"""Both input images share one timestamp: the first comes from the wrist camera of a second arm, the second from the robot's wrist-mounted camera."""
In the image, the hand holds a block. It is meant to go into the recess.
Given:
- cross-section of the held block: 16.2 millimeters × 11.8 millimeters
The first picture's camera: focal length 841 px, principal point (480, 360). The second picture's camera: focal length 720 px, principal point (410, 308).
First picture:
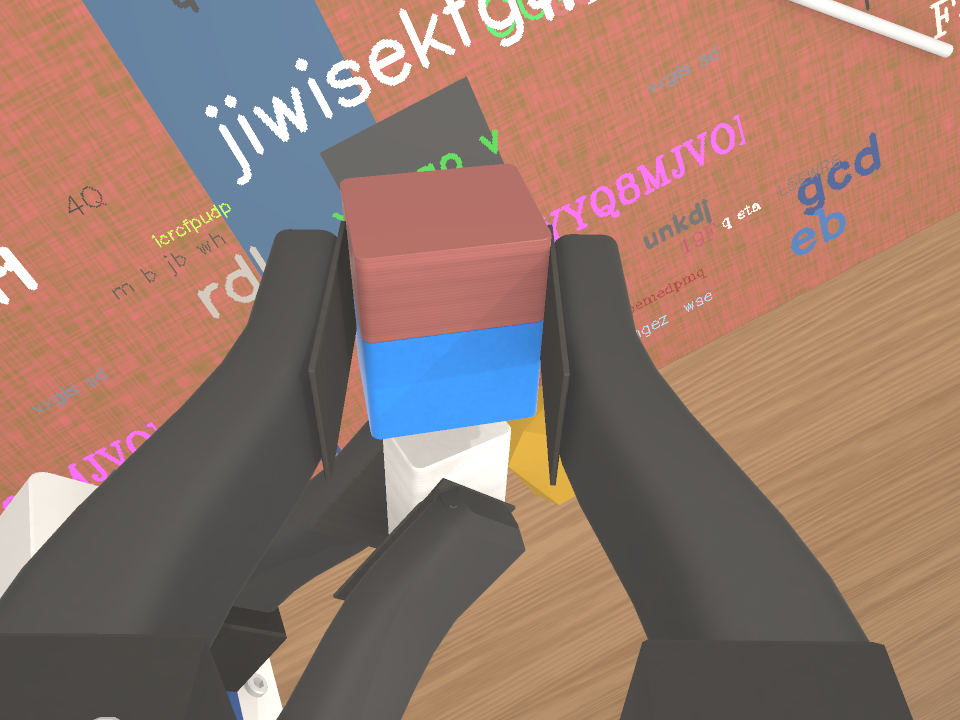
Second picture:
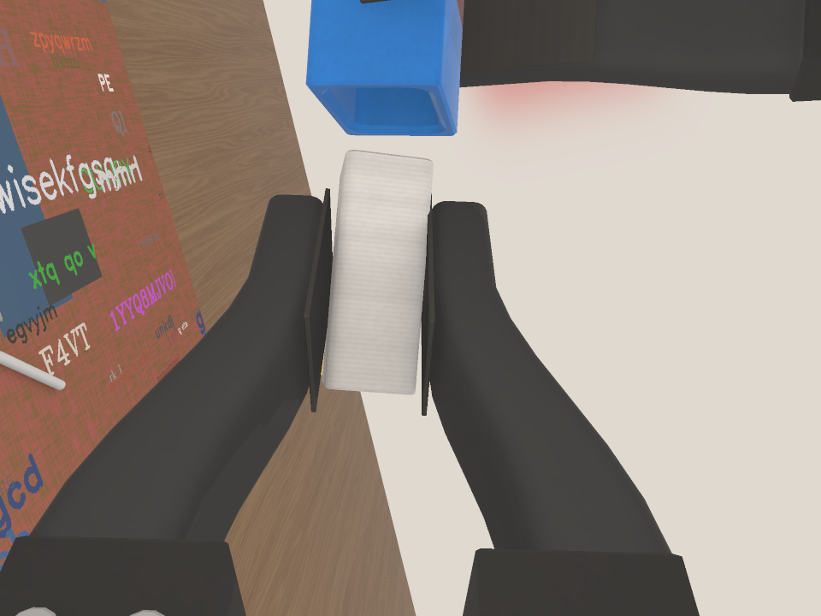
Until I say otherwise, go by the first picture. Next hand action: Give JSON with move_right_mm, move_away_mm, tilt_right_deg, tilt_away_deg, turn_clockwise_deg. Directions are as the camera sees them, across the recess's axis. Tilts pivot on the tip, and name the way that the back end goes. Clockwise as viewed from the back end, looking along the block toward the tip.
{"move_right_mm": -0.2, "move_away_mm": -0.1, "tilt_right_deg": 1, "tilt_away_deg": -1, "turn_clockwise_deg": -18}

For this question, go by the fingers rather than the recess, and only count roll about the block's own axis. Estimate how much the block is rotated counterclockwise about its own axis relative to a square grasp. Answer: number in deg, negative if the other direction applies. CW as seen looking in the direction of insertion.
-7

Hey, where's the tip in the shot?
(446, 424)

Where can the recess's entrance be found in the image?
(444, 385)

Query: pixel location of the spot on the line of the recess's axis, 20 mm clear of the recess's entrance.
(445, 479)

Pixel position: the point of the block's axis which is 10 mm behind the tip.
(445, 469)

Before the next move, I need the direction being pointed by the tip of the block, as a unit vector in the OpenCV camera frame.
[0.04, -0.74, -0.67]

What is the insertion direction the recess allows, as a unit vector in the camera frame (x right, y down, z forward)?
[0.02, -0.75, -0.66]

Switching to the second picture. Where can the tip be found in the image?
(384, 168)

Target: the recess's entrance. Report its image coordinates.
(387, 113)

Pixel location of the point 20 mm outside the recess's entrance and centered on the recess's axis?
(379, 253)

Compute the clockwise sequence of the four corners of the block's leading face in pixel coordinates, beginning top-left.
(346, 147), (436, 158), (416, 186), (339, 177)

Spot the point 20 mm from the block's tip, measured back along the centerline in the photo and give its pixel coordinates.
(372, 309)

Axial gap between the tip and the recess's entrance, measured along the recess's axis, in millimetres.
7.9 mm

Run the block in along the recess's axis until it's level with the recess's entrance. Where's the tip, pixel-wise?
(387, 113)

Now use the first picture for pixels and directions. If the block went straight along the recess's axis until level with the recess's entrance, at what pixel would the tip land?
(446, 384)

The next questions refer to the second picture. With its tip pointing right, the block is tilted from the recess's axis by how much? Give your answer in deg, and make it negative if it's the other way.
1
